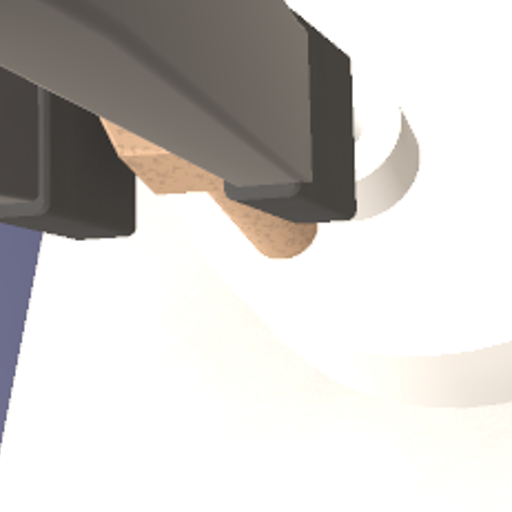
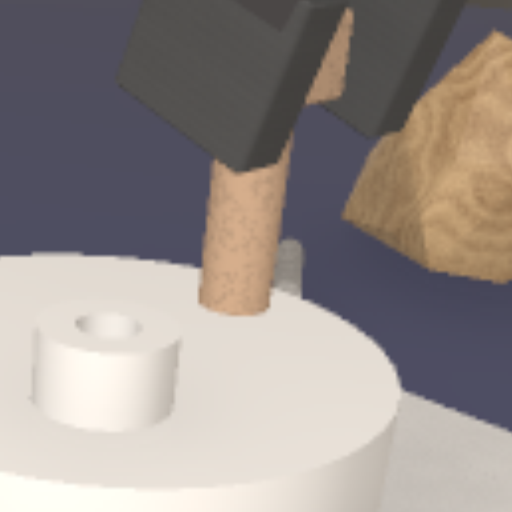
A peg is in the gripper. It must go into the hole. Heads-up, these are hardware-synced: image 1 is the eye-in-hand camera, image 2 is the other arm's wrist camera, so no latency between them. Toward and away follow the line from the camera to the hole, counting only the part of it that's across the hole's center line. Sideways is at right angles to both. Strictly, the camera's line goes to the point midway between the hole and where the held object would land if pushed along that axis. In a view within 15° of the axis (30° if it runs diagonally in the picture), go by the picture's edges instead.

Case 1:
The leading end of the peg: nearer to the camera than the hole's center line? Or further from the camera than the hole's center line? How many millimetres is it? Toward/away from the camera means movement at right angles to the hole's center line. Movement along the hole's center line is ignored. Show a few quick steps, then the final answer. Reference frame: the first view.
The first view: bottom at (285, 229), hole at (333, 127)
The second view: bottom at (233, 302), hole at (108, 325)
Let g be the gap along the axis, d the offset away from the first view's camera, and s the offset to the right in the first view
s ≈ -15.2 mm
In the first view it looks -9.6 mm out along the axis: 0.58 g + 0.82 d + 0.05 s = -9.6
In the second view it looks 4.6 mm out along the axis: 0.93 g + 0.04 d + 0.36 s = 4.6
Solving: g = 11.6 mm, d = -19.0 mm
Answer: Nearer, 19.0 mm

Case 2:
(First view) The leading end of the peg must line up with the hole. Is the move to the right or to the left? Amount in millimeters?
Right, 15.2 mm

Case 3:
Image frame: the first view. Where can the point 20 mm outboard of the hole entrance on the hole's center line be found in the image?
(292, 62)

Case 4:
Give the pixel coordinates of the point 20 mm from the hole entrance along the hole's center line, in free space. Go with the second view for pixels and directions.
(118, 199)

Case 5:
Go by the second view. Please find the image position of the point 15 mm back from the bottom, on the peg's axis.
(246, 199)

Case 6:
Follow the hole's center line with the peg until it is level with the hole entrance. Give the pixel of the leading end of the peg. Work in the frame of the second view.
(224, 379)

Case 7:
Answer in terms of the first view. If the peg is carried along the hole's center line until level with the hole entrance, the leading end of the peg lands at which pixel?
(310, 261)
